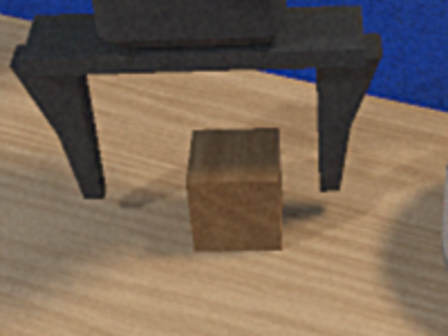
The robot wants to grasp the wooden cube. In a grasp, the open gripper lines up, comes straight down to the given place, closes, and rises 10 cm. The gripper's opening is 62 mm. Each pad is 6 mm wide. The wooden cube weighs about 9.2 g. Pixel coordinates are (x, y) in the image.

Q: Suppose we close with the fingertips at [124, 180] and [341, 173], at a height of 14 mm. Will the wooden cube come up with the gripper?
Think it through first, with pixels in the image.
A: Way in: clear.
The fingers overlap it by 11 mm from their tips.
Width at the pads: 24 mm
Once gripped, the pads press on it head-on.
Weight: about 9.2 g
Center of mass: [236, 189], 4 mm horizontally from the middle of where it's gripped
The pads can hold that.
Answer: Yes.
